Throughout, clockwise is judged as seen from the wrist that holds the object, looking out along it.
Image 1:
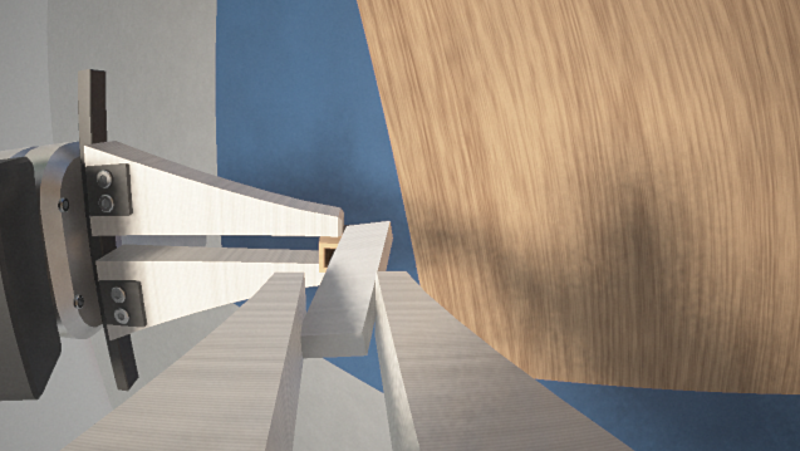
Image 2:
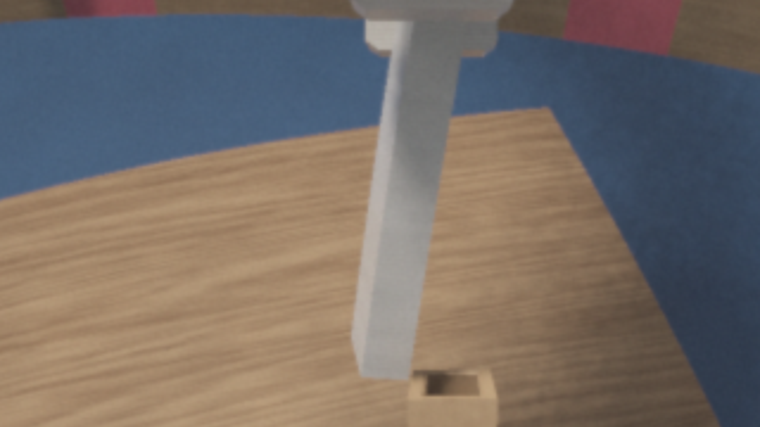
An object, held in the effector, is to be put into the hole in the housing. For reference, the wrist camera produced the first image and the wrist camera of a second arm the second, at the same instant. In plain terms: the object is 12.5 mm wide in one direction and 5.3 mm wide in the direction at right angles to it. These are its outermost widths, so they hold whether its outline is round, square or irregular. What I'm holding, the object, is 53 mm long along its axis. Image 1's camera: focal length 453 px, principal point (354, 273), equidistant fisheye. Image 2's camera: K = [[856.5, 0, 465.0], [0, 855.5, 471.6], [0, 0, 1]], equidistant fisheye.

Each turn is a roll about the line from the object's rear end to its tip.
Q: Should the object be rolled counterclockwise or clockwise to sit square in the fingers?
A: clockwise
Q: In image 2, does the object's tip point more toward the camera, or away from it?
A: away
